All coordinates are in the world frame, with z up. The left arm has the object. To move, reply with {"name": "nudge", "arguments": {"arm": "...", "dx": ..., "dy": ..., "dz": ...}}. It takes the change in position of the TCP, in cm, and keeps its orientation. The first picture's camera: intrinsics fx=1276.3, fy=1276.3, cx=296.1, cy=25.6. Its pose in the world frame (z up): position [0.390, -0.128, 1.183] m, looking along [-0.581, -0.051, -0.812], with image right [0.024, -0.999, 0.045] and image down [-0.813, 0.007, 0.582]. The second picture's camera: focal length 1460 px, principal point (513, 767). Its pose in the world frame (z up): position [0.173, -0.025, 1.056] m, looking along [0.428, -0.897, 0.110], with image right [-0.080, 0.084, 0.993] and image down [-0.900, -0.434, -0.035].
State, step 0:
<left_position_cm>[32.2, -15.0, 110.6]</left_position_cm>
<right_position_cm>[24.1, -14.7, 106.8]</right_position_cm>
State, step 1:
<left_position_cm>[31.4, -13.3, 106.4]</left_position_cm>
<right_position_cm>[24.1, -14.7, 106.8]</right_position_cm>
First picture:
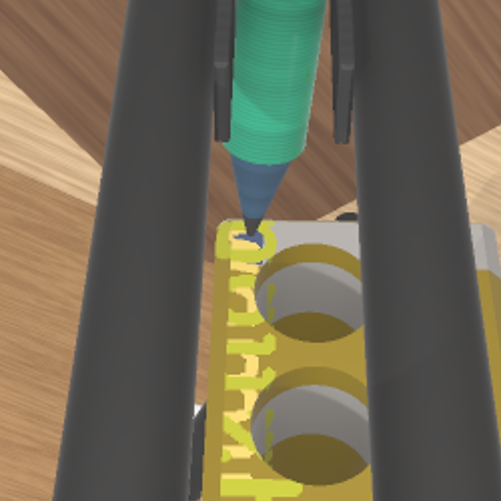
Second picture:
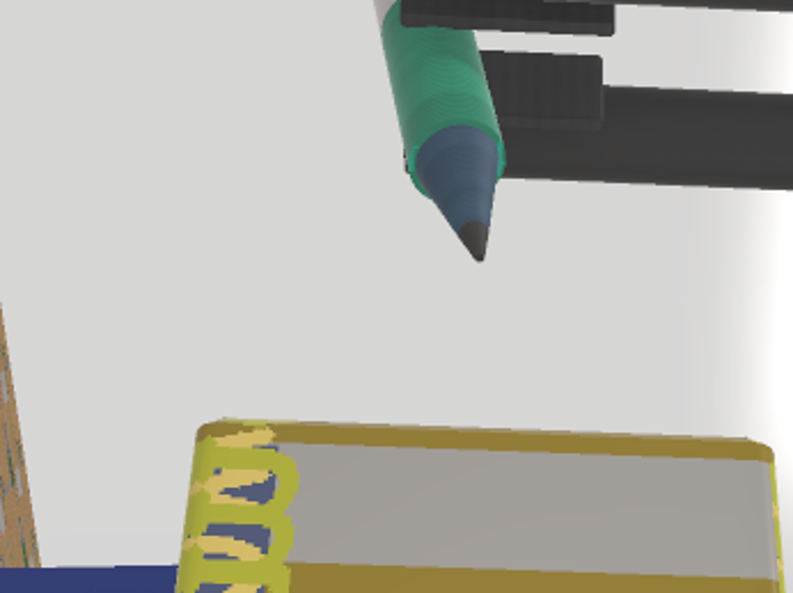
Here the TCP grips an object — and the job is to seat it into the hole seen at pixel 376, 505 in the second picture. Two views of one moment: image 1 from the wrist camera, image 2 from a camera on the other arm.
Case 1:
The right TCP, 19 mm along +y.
{"name": "nudge", "arguments": {"arm": "right", "dx": 0.0, "dy": 1.9, "dz": 0.0}}
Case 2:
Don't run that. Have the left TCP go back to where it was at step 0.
{"name": "nudge", "arguments": {"arm": "left", "dx": 0.8, "dy": -1.7, "dz": 4.2}}
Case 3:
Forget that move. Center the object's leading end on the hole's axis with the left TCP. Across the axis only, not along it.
{"name": "nudge", "arguments": {"arm": "left", "dx": 0.1, "dy": -0.9, "dz": -0.9}}
